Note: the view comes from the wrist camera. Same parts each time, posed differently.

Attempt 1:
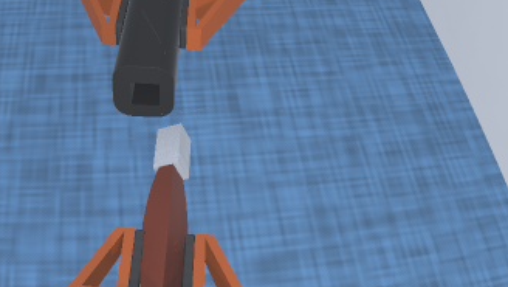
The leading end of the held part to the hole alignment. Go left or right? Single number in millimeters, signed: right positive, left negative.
-8

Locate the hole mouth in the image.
(144,94)

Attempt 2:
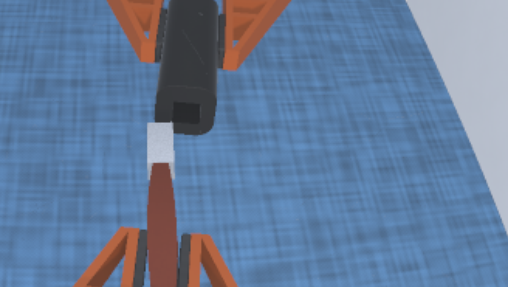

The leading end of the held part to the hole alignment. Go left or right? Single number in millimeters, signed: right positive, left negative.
6

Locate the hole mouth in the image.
(186,113)

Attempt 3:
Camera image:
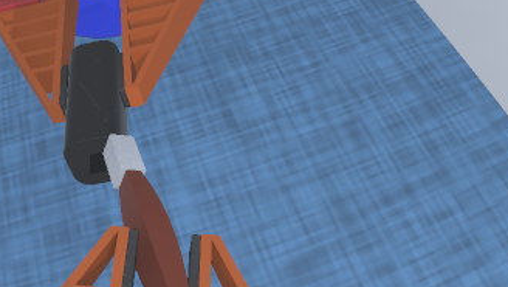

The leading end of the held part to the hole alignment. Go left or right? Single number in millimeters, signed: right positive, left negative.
-5

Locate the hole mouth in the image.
(98,163)

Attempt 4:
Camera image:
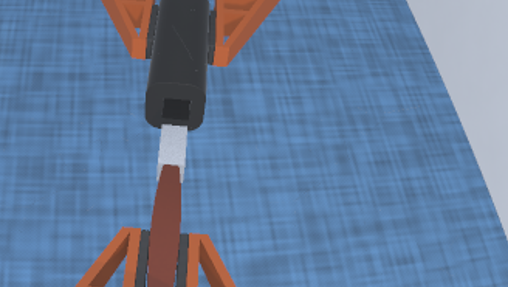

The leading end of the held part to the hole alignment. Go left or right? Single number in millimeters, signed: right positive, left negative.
0

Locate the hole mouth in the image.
(176,109)

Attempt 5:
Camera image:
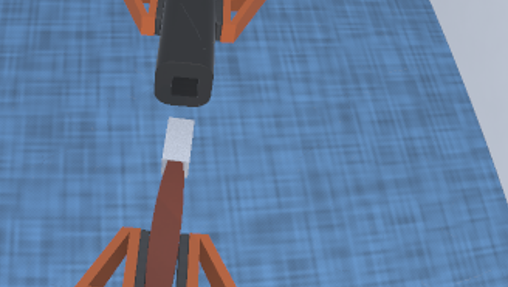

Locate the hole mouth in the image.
(184,87)

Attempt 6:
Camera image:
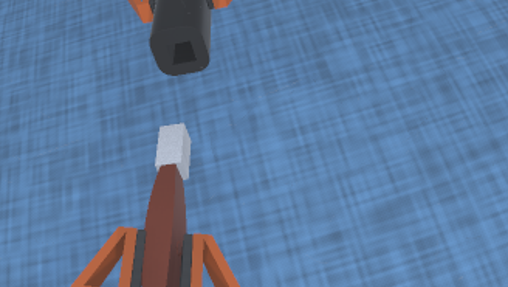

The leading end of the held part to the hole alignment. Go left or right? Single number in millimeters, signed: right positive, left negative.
0

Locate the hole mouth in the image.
(181,53)

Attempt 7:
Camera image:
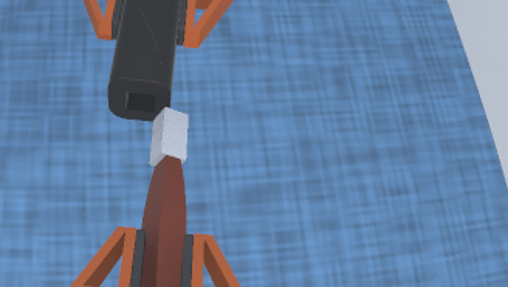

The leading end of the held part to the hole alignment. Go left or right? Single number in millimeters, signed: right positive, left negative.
-7

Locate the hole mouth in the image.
(140,102)

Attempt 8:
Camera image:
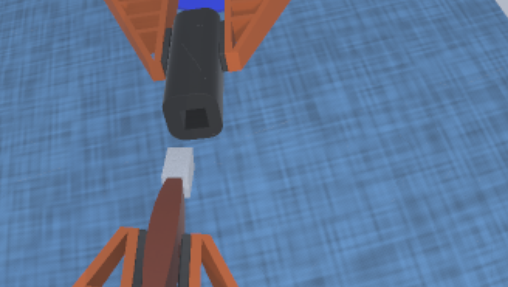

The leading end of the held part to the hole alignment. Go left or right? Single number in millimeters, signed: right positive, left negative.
3

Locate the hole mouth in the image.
(194,119)
